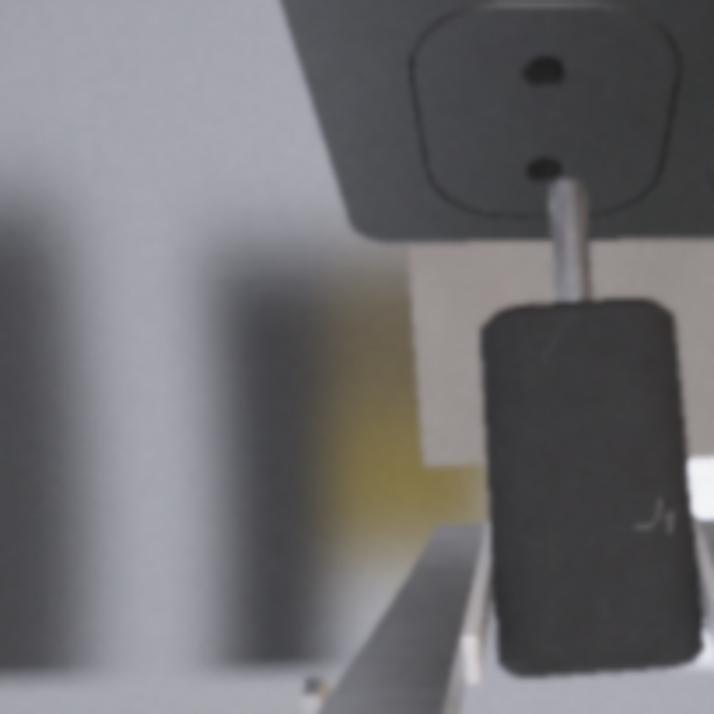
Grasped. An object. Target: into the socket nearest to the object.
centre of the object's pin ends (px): (567, 221)
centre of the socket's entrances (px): (545, 125)
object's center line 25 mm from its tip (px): (581, 404)
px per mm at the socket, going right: 7.6
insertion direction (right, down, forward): [-0.03, -0.95, 0.31]
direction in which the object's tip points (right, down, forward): [-0.07, -0.98, 0.19]
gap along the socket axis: 11.7 mm
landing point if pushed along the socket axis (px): (564, 146)
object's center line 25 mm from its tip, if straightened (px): (574, 395)
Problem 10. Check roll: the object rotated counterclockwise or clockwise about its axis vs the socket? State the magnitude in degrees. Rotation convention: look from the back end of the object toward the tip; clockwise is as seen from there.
2.7° counterclockwise
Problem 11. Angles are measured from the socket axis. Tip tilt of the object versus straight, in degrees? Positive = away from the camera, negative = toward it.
-7.3°
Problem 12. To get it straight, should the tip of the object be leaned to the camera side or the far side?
Lean it 7.3° to the far side.
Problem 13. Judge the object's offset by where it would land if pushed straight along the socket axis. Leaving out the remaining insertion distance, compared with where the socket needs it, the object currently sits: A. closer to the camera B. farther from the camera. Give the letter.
B
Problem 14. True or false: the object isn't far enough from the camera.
False
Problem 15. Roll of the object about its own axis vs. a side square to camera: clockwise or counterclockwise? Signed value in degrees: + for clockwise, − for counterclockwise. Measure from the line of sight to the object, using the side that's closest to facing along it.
1.1
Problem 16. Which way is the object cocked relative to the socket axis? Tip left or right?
left
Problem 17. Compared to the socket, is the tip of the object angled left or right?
Left.
